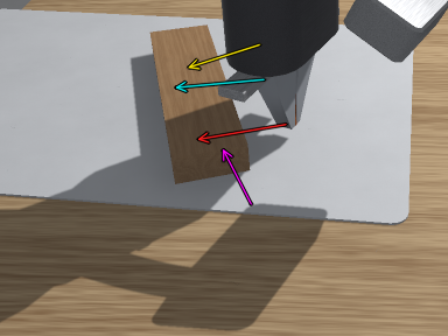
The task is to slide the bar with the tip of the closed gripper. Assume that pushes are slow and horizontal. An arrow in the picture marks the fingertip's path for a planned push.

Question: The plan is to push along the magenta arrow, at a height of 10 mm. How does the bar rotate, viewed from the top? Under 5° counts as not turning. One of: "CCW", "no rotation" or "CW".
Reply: no rotation
